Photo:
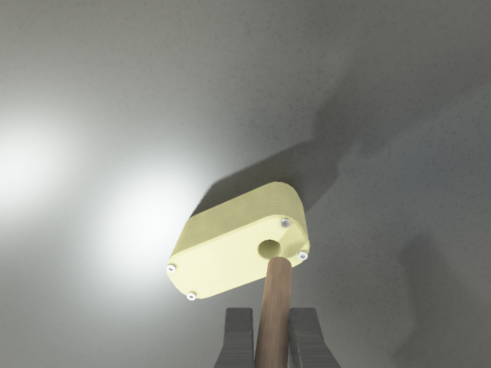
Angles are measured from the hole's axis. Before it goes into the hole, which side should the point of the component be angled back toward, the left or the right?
It should be angled back toward the left.
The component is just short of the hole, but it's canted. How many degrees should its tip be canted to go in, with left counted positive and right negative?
+5°
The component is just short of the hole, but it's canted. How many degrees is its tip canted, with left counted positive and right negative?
-5°
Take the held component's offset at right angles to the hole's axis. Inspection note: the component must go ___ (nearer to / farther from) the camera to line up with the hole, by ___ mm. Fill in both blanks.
Nearer to, 3.6 mm
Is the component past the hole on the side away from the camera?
Yes
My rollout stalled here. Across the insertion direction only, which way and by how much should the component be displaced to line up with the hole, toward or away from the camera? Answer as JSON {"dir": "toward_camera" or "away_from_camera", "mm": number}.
{"dir": "toward_camera", "mm": 3.6}
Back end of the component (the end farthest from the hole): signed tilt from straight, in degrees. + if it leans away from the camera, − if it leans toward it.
3°
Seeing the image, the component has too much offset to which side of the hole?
The right
